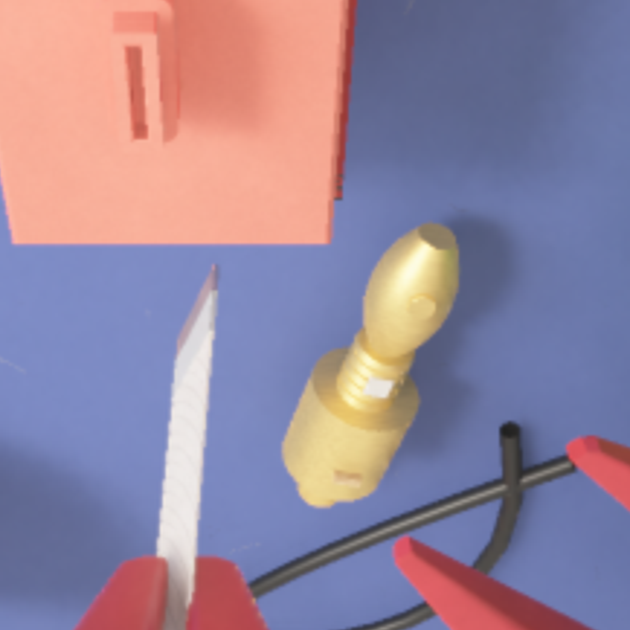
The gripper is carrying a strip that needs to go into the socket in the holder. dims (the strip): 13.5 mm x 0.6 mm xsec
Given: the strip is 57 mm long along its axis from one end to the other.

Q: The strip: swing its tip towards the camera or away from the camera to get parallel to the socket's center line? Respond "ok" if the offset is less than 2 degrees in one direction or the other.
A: away
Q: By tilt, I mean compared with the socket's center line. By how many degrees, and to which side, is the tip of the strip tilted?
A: 2° to the right
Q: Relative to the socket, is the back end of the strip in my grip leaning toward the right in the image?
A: No
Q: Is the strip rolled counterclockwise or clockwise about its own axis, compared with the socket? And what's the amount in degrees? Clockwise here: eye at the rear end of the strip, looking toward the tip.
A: clockwise, 21 degrees
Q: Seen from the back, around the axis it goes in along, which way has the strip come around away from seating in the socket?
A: Clockwise
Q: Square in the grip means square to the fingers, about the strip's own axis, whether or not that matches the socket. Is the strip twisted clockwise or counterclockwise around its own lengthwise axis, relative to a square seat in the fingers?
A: clockwise
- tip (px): (198, 302)
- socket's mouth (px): (137, 95)
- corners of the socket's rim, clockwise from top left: (126, 47), (141, 47), (148, 141), (134, 141)
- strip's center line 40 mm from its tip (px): (171, 594)
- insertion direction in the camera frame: [0.00, -0.81, 0.59]
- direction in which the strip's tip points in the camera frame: [0.05, -0.84, 0.55]
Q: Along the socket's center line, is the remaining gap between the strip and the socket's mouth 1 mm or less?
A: no
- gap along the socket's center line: 40 mm
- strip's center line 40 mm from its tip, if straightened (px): (189, 583)
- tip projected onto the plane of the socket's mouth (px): (204, 96)
